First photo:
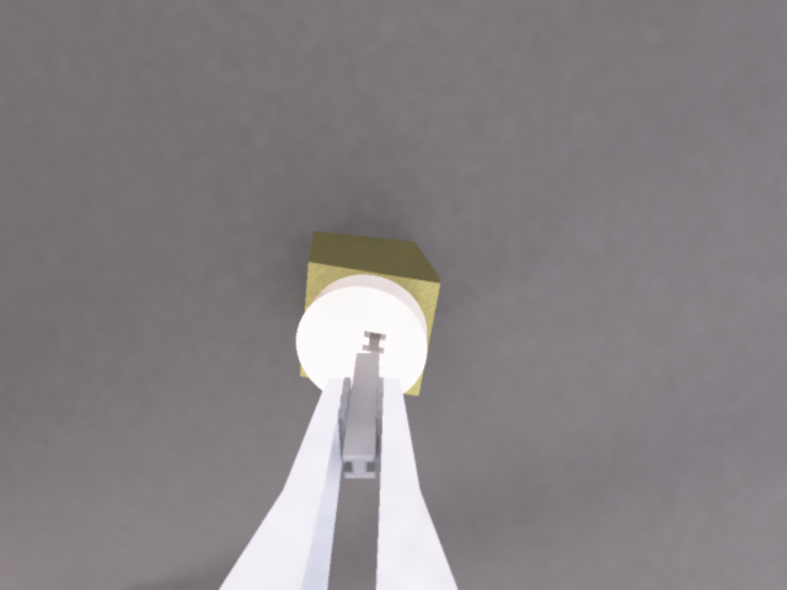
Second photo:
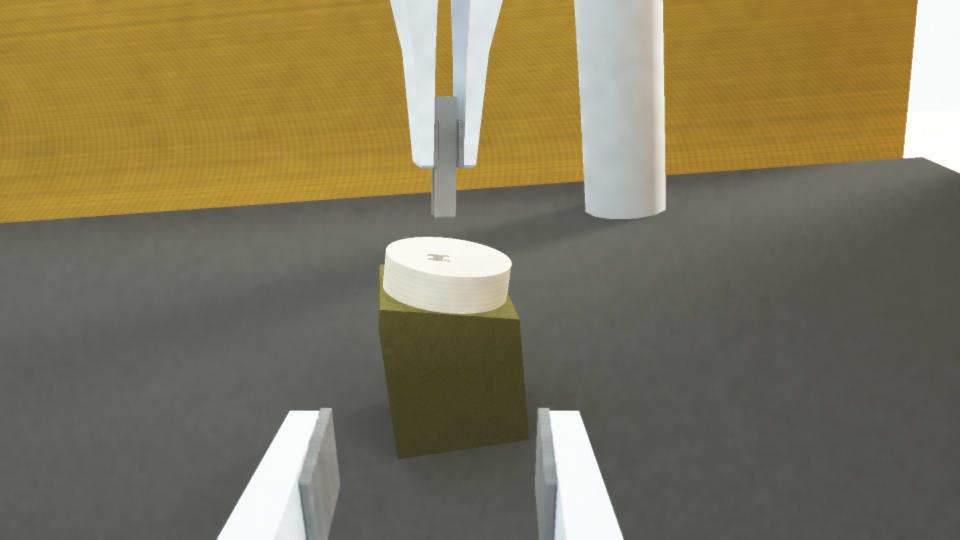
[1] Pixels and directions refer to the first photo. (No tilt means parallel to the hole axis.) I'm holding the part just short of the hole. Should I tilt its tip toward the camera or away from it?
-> Away from the camera.

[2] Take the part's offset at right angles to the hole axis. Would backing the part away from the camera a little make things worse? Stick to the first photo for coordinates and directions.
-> No

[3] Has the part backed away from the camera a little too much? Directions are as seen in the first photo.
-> No

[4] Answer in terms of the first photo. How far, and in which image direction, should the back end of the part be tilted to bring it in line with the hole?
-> 6.0° to the left

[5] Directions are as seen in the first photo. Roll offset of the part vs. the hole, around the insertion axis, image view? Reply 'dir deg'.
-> ccw 7.9
